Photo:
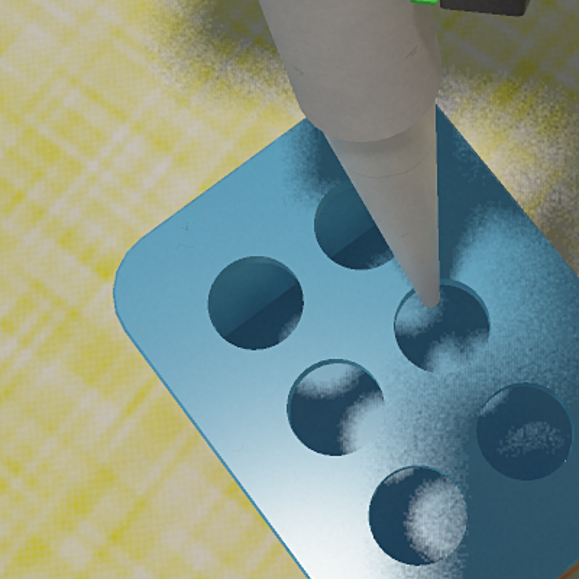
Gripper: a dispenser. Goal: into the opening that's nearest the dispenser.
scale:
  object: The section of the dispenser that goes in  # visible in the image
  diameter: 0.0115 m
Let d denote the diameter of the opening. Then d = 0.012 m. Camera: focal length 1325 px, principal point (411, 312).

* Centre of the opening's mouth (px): (442, 325)
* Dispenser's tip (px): (430, 298)
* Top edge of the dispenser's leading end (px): (430, 290)
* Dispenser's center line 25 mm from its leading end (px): (404, 205)
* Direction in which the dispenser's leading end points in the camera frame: [0.12, 0.38, 0.92]
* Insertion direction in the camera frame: [0.02, 0.20, 0.98]
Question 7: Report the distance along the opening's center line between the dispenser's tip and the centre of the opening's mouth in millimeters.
Unclear when looking along the axis: probably 0 to 10 mm. A look from the side would settle it.
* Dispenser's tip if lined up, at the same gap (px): (442, 319)
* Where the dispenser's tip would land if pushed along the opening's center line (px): (430, 305)
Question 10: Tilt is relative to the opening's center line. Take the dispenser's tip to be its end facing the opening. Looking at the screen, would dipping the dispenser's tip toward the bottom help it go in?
No
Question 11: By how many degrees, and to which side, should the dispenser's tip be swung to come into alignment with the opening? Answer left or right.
6.0 degrees, left
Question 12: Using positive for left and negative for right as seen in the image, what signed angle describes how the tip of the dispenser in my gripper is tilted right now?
-6.0°
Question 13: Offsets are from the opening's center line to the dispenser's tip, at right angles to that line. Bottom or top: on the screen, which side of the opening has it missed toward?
top
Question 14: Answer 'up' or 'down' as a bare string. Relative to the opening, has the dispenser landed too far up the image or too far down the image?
up
